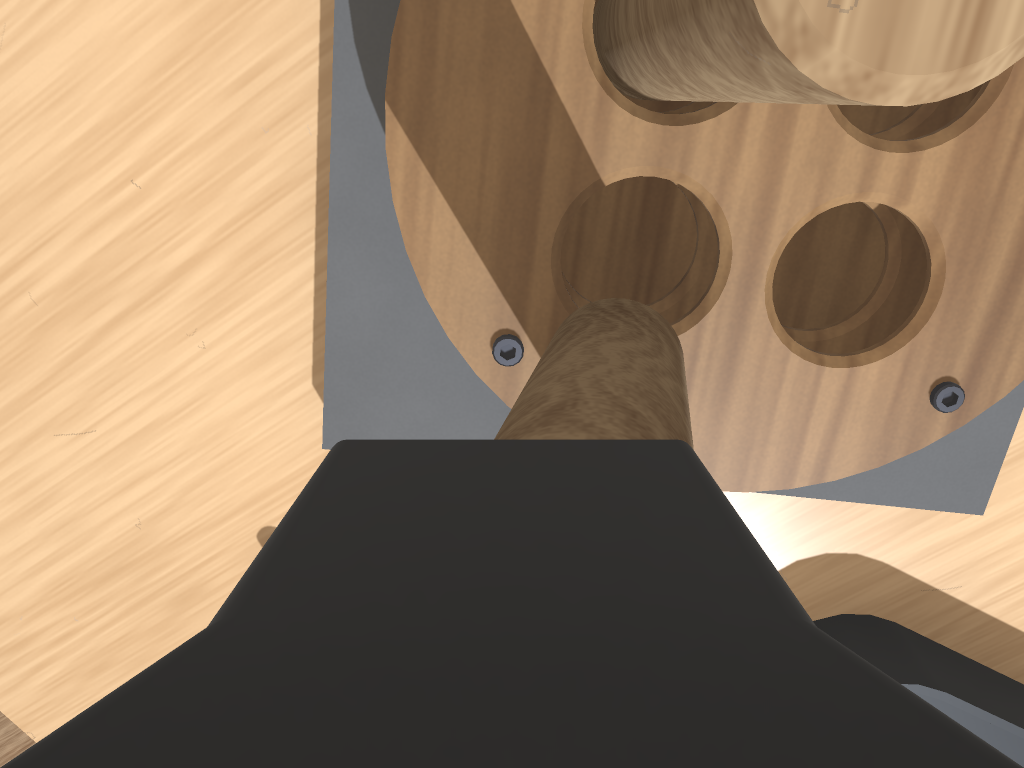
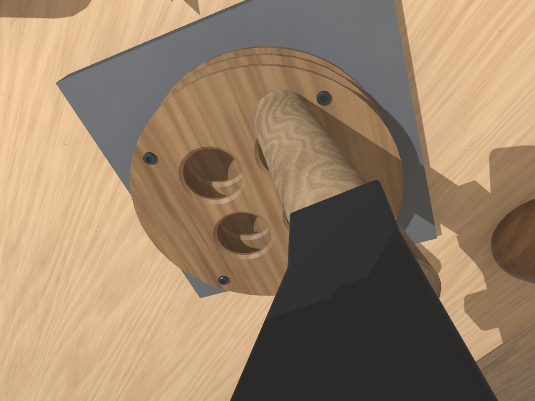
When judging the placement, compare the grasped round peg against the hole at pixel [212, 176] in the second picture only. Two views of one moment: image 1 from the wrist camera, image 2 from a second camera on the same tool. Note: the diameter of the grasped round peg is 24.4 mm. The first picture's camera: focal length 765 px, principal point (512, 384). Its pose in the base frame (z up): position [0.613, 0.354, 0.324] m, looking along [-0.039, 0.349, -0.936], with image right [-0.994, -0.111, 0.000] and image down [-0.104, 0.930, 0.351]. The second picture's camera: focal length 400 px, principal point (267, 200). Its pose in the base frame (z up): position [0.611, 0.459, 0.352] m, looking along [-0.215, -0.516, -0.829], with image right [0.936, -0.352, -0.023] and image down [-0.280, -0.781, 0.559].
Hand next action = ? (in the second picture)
Swing the grasped round peg's rear end 10.5° left and 3.6° to the far side, pivoting on its tip. Move the grasped round peg 26 mm left and 37 mm to the far side. Then slide it straight in.
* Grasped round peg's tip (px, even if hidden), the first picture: (615, 362)
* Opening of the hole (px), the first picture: (854, 283)
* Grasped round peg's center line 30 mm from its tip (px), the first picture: (604, 415)
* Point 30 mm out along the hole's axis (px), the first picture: (942, 331)
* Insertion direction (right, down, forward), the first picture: [0.00, -0.35, 0.94]
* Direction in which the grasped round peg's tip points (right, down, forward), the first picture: [0.18, -0.29, 0.94]
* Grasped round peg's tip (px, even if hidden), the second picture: (280, 117)
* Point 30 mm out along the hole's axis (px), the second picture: (202, 213)
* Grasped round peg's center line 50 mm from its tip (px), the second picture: (310, 171)
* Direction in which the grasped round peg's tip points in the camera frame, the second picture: [-0.17, -0.53, 0.83]
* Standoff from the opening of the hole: 3 mm
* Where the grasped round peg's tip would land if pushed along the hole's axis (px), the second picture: (280, 114)
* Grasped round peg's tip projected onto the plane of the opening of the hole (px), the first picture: (613, 356)
